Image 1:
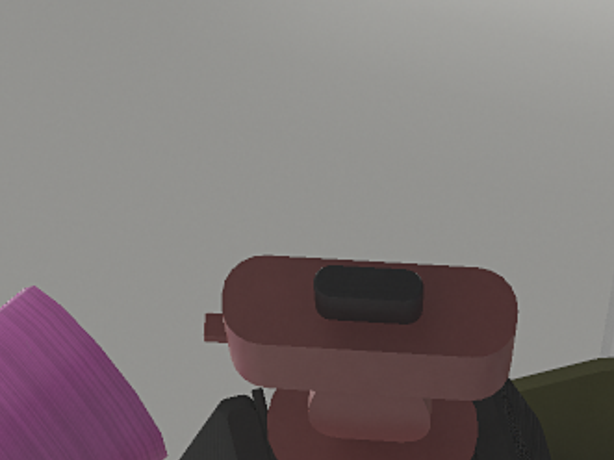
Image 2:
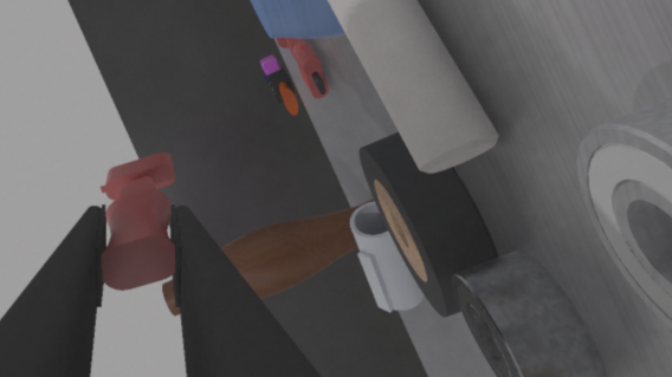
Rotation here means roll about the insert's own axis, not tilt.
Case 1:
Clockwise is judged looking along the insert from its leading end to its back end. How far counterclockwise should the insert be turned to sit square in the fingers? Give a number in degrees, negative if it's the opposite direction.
18
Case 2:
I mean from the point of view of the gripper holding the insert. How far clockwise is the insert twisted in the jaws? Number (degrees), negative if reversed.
-18
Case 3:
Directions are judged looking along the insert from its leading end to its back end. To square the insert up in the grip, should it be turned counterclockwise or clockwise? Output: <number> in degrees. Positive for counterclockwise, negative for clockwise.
18
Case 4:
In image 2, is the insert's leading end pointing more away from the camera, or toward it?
Away
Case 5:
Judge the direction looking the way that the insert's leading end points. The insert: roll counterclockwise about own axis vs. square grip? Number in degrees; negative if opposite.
18
